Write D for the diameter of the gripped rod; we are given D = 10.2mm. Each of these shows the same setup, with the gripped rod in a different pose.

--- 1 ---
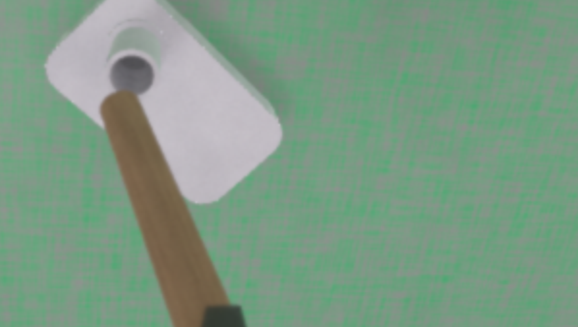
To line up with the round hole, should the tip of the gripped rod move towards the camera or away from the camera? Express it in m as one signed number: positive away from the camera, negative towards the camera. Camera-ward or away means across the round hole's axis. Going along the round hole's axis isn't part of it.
-0.001
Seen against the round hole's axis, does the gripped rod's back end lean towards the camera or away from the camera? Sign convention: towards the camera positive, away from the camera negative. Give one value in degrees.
-11
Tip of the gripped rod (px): (119, 106)

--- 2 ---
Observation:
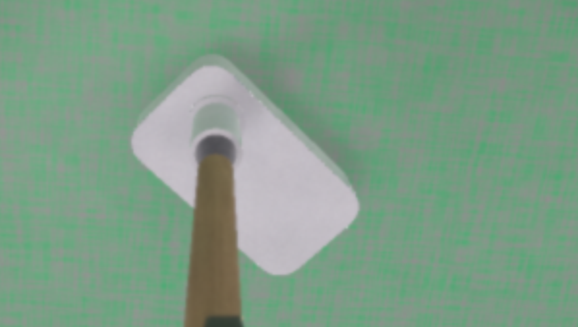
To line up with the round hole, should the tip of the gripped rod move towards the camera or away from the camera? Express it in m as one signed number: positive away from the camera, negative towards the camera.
0.000
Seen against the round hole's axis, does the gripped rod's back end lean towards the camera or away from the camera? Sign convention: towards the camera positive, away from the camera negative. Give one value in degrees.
0
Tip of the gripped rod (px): (215, 171)

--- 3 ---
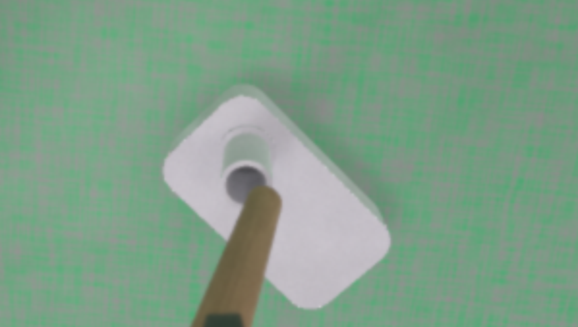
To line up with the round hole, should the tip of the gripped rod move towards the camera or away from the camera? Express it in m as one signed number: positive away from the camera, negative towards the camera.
0.000
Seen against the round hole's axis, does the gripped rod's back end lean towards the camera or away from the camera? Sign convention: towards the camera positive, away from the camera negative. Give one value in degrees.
6
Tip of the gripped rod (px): (264, 203)

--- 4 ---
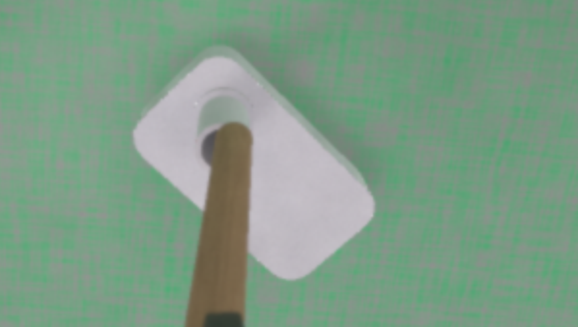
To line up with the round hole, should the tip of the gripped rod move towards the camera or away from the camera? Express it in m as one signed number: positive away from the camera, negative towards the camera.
0.004
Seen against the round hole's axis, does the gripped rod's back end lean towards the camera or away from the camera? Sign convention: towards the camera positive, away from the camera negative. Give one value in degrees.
-8
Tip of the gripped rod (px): (234, 138)
